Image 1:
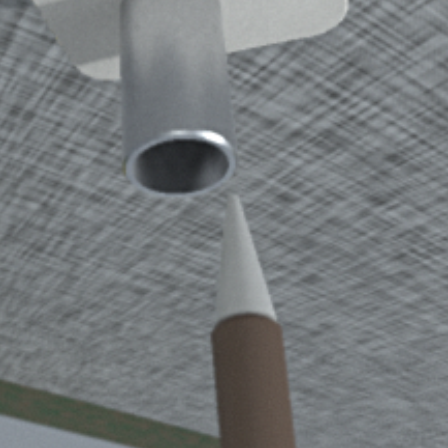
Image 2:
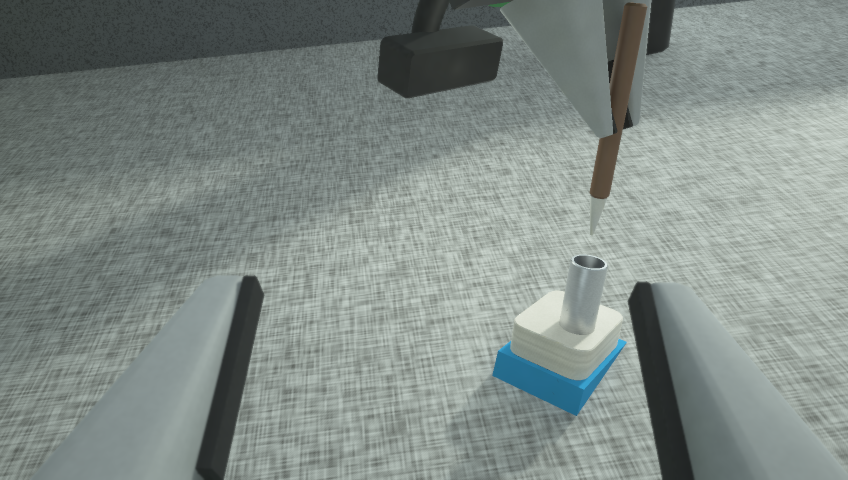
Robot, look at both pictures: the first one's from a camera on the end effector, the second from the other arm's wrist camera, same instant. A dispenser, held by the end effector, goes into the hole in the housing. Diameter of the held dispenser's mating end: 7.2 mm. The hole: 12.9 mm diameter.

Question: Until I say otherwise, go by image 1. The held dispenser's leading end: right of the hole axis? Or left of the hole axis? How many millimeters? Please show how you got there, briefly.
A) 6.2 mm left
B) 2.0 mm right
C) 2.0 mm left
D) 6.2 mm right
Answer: Leading end at (232, 197), hole at (180, 167)
Gap along the axis ≈ 9.1 mm
Pushed straight in, it lands at (226, 140)
Its miss has a component of 47.9 px right
Scale that way ≈ 7.7 px/mm
Offset = 47.9 / 7.7 = 6.2 mm
Answer: D

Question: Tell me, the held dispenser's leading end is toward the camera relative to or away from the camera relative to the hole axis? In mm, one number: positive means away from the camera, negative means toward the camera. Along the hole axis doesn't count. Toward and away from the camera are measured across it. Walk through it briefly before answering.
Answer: Image 1: leading end at (232, 197), hole at (180, 167)
Image 2: leading end at (591, 234), hole at (589, 261)
Let g be the gap along the axis, d the offset away from image 1's camera, and s the offset to the right in image 1
s ≈ 6.2 mm
In image 1 it looks 4.2 mm out along the axis: 0.81 g + 0.58 d - 0.02 s = 4.2
In image 2 it looks 11.5 mm out along the axis: 0.92 g - 0.2 d + 0.34 s = 11.5
Solving: g = 9.1 mm, d = -5.2 mm
Answer: -5.2

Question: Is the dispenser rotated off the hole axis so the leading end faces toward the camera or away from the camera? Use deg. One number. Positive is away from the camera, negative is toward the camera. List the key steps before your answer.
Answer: If it were straight, the dispenser would be seen about 57° from end-on
It's seen about 57° from end-on
Its tail end leans 57 - 57 = 0°
Answer: 0
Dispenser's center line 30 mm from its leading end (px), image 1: (256, 430)
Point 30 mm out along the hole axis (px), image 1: (196, 374)
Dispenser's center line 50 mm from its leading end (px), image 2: (614, 118)
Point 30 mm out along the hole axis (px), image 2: (602, 194)
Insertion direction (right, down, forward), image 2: [-0.07, 0.92, 0.39]
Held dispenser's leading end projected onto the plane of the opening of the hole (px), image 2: (587, 254)

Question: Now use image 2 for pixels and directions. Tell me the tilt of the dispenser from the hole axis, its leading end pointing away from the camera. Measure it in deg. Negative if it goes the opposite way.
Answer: 0

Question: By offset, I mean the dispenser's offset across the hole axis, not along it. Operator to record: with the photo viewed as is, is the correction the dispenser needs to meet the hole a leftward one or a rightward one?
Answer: Rightward

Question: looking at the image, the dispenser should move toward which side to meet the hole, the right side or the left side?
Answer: the right side
